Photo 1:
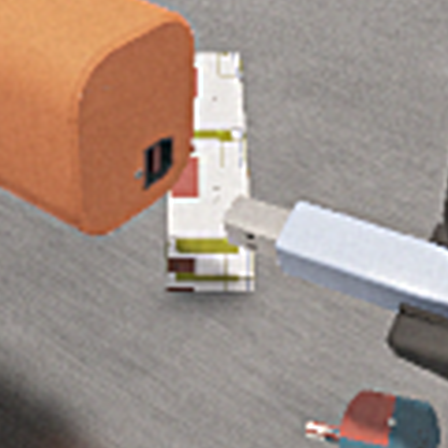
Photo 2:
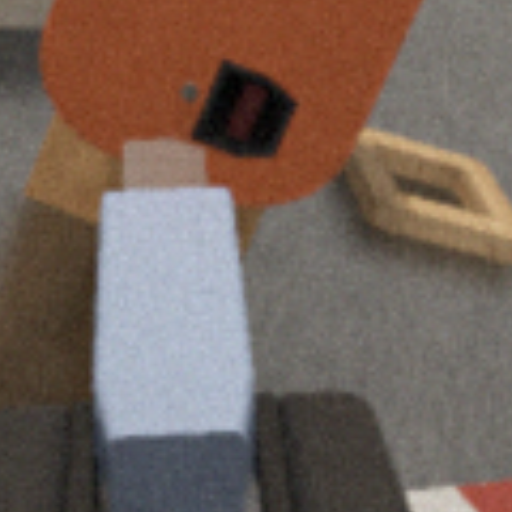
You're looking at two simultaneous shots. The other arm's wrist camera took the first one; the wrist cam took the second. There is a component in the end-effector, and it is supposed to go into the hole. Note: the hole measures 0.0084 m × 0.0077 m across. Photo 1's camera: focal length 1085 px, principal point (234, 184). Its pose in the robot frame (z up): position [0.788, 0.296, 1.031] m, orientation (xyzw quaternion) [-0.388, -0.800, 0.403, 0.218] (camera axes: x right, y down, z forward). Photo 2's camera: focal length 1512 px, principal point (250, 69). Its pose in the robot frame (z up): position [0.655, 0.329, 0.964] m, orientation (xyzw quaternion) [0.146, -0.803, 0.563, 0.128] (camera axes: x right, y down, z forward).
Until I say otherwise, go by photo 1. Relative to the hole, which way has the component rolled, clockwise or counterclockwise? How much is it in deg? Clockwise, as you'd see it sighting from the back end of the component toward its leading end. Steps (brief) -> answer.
Across its leading end, its midline runs from (224, 232) to (240, 202)
Matched to the hole, that would run from (223, 227) to (241, 207)
So it's rolled about 23° counterclockwise
Answer: counterclockwise, 23°
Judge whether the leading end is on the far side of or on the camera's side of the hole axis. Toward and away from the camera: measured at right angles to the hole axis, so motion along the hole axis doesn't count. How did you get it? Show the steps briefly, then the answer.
Photo 1: leading end at (232, 217), hole at (159, 160)
Photo 2: leading end at (165, 176), hole at (246, 114)
Let g be the gap along the axis, d the offset away from photo 1's camera, and s the offset downward in photo 1
s ≈ 3.8 mm
In photo 1 it looks 17.4 mm out along the axis: 0.84 g + 0.54 d - 0.01 s = 17.4
In photo 2 it looks -5.9 mm across the axis (right is positive): 0.64 d - 0.77 s = -5.9
Solving: g = 23.7 mm, d = -4.6 mm
Answer: camera's side
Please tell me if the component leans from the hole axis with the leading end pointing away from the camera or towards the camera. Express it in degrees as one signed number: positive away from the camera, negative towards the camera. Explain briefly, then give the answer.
If it were straight, the component would be seen about 62° from end-on
It's seen about 69° from end-on
Its back end leans 69 - 62 = 7° away from the camera, so its leading end points towards the camera
Answer: -7
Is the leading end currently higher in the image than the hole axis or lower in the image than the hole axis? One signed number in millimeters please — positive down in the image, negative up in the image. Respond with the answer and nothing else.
3.8
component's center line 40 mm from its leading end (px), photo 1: (430, 283)
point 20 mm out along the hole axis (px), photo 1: (236, 197)
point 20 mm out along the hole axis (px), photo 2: (226, 187)
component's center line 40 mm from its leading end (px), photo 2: (175, 429)
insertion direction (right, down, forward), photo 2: [0.09, -0.32, 0.94]
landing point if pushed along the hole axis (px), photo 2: (196, 92)
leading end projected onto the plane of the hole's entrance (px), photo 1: (140, 171)
